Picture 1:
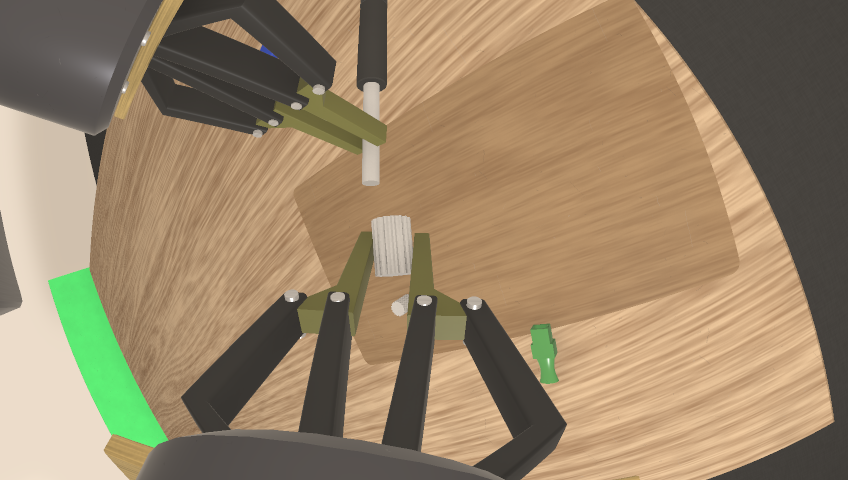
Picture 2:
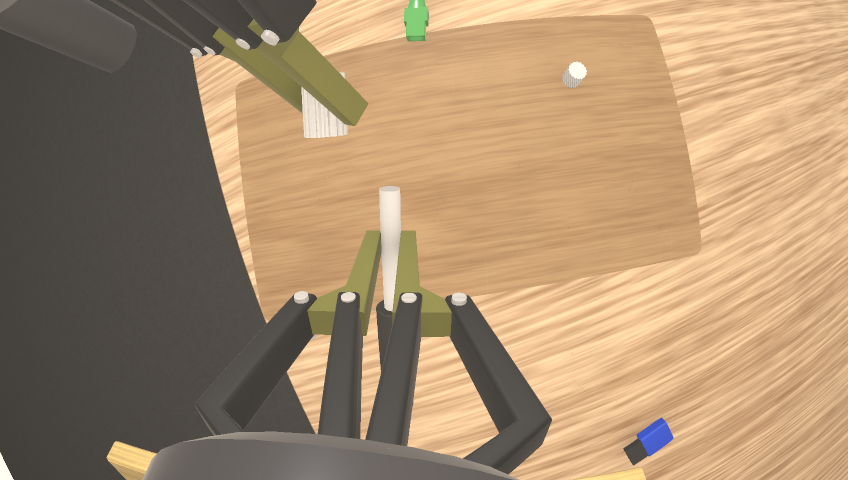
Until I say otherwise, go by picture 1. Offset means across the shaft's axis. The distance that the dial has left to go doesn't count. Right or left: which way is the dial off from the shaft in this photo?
It's off to the right.
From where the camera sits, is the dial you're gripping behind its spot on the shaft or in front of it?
In front
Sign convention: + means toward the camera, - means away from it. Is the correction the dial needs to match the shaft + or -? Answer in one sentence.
The correction is -.
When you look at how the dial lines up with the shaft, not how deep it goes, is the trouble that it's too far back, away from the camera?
No
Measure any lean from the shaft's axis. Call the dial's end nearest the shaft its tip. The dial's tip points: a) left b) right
a
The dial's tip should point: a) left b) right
b
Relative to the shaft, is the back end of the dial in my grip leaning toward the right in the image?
Yes
